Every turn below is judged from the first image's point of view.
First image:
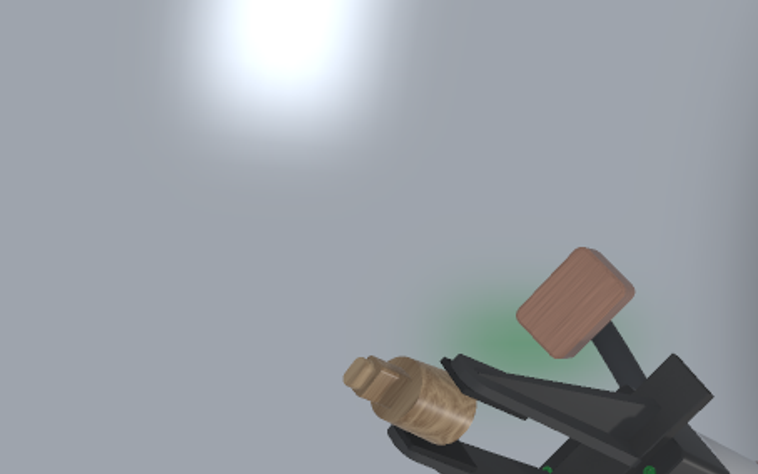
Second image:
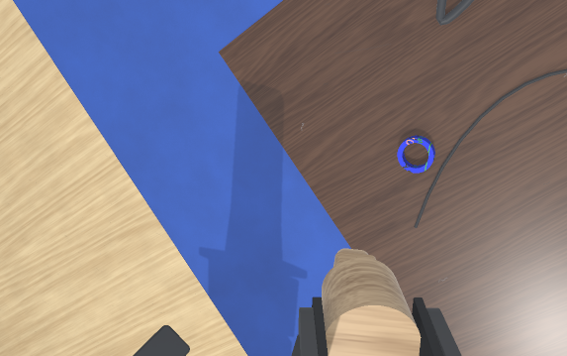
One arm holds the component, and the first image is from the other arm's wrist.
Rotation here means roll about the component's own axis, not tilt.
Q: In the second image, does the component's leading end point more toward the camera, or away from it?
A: away
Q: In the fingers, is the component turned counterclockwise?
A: yes
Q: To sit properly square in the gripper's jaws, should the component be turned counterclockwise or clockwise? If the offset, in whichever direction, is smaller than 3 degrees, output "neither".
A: clockwise
